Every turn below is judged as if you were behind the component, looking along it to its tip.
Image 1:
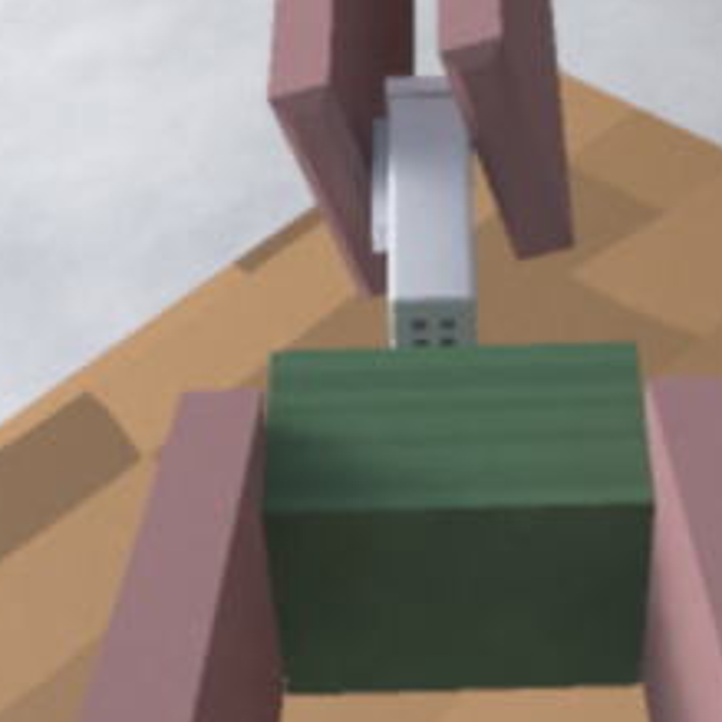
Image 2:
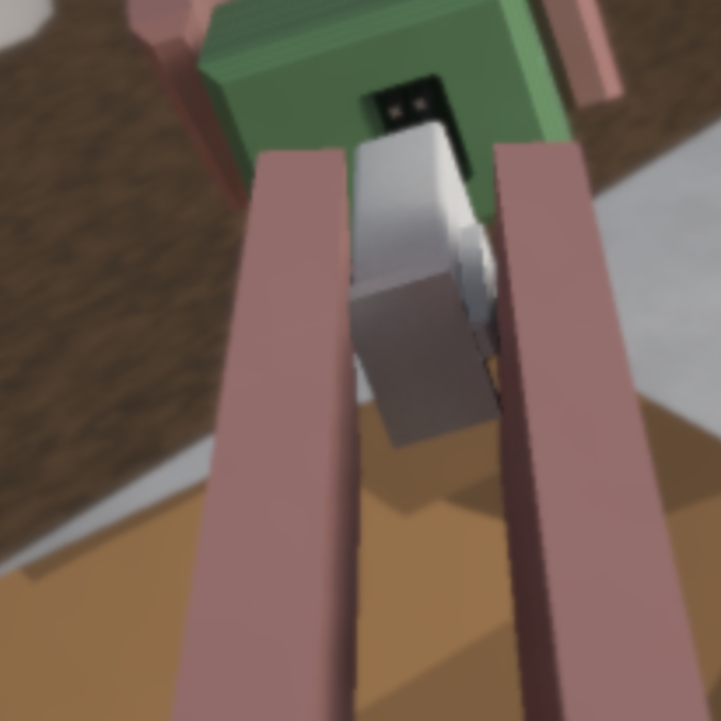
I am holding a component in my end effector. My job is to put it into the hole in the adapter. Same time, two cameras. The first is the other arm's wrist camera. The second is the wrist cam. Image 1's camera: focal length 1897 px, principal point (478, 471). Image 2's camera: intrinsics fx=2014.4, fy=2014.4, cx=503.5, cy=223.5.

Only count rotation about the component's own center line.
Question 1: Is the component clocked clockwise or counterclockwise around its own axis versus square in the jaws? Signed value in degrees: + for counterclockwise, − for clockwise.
16
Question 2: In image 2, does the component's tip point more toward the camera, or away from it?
Away
